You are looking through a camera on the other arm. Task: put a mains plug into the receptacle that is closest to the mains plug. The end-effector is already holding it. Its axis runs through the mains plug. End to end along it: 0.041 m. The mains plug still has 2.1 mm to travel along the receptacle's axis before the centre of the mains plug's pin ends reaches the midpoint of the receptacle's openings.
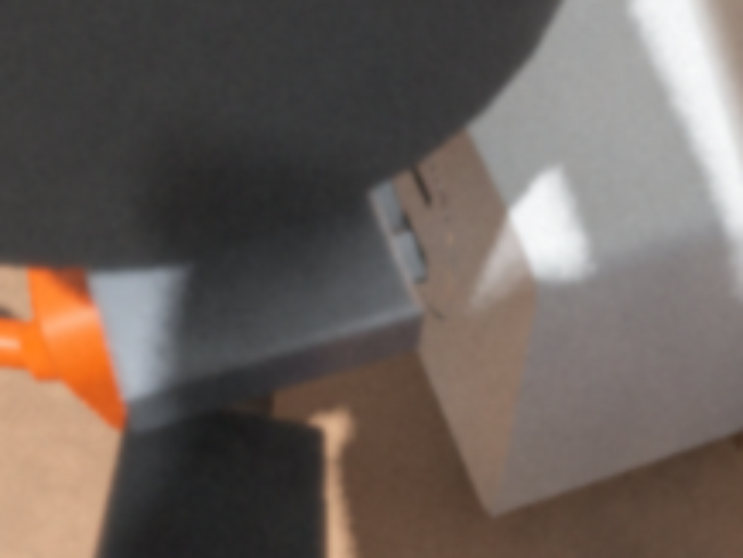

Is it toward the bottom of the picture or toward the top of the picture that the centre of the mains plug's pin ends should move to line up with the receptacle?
Up

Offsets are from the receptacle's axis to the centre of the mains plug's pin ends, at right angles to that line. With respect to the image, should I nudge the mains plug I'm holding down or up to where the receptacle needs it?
up

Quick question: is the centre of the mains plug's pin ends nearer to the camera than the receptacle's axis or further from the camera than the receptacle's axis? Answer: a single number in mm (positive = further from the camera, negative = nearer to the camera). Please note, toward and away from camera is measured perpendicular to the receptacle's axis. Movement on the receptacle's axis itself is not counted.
-3.8

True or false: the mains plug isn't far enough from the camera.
True

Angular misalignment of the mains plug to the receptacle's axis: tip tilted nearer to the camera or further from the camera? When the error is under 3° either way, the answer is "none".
Nearer
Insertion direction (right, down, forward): [0.95, -0.29, 0.13]
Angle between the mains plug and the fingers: 105°
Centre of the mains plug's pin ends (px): (411, 230)

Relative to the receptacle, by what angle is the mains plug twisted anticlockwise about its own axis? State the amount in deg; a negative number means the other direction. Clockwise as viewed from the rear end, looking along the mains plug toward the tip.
-2
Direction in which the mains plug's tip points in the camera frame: [0.95, -0.29, -0.14]

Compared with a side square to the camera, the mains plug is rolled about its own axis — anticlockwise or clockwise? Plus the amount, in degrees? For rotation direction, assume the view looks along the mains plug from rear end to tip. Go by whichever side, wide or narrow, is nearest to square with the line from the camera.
Anticlockwise, 30°
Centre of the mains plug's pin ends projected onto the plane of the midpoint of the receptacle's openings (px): (428, 225)

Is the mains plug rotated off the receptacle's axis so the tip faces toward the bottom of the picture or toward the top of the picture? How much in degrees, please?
Up, 1°

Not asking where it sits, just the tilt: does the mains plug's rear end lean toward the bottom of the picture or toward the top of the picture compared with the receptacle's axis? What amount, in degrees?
Down, 1°
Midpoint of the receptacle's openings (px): (416, 210)
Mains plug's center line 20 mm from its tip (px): (245, 283)
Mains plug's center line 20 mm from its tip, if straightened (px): (242, 280)
